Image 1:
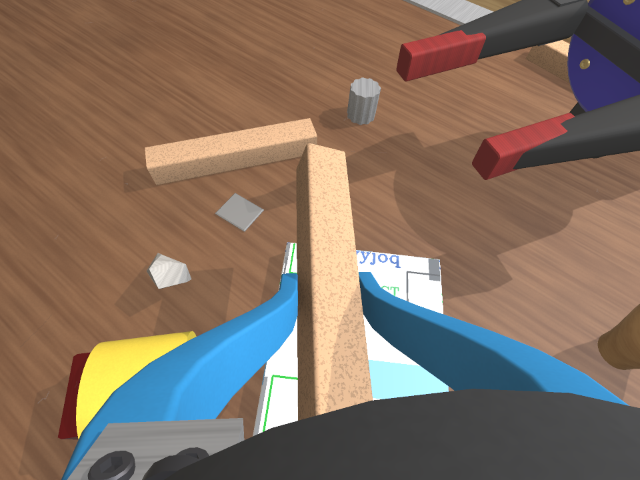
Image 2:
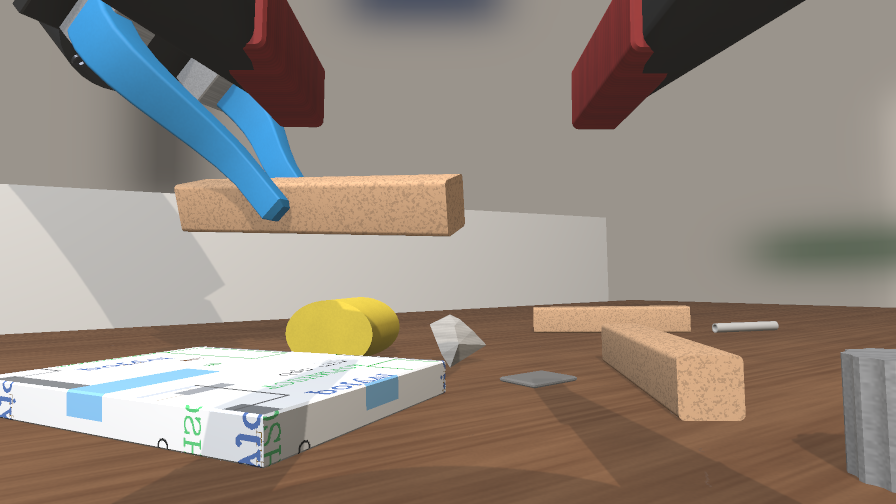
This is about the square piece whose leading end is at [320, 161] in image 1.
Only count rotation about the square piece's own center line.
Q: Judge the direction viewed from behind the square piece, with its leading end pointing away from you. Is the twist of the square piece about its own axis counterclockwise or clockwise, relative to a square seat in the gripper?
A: clockwise
